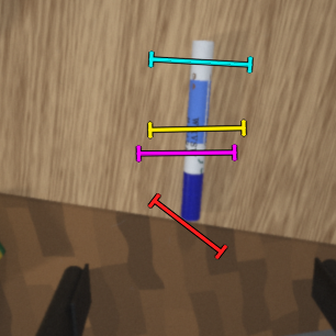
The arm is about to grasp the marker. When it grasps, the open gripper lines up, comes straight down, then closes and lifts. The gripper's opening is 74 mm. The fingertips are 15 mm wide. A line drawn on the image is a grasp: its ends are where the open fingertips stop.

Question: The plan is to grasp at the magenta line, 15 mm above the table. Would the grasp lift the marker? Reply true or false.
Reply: false
